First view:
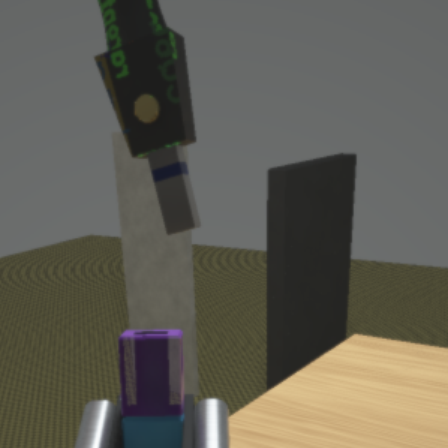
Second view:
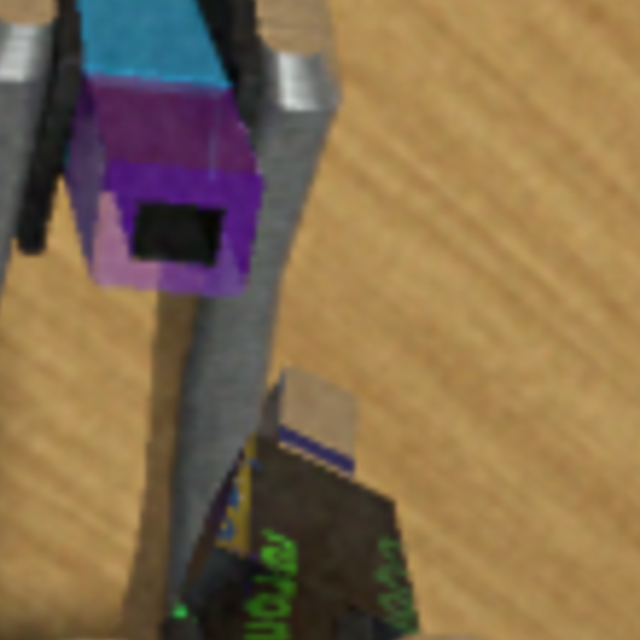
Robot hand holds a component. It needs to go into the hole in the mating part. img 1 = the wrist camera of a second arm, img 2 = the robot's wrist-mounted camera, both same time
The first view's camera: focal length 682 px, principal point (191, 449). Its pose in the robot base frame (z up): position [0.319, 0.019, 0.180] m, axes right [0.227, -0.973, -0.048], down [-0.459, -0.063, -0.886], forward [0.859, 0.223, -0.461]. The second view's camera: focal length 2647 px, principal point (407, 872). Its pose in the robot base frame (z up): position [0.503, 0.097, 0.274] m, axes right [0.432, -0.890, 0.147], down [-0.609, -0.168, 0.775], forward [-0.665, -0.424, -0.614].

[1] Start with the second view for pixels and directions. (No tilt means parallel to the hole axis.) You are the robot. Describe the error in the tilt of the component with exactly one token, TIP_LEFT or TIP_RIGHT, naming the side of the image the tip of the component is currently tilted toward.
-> TIP_RIGHT
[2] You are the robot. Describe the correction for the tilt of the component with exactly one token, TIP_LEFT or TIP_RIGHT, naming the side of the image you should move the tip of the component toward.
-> TIP_LEFT
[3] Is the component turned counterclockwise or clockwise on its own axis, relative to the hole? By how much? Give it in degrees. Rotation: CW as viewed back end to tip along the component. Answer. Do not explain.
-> 17° clockwise
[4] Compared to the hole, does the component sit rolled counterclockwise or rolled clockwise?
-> Clockwise
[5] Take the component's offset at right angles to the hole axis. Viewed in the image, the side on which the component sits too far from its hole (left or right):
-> Right
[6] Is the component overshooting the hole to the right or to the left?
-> right
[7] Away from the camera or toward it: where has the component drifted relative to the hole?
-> Away from it
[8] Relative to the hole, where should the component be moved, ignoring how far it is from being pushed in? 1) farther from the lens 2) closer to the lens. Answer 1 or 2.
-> 2
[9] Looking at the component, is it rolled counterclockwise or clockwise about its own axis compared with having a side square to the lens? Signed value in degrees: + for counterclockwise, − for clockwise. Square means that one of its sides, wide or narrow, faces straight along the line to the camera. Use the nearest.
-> -23
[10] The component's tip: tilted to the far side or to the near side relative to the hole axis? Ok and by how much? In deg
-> 6° to the far side
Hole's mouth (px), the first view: (151, 332)
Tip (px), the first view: (184, 231)
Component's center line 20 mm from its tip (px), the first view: (148, 83)
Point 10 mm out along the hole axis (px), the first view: (148, 266)
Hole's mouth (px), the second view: (177, 233)
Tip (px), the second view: (310, 398)
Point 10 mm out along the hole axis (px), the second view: (204, 317)
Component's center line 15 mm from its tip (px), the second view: (298, 538)
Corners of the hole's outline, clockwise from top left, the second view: (139, 201), (224, 209), (214, 265), (130, 258)
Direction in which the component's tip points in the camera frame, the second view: [0.01, -0.62, 0.79]
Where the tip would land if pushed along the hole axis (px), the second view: (264, 270)
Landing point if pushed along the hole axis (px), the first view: (186, 333)
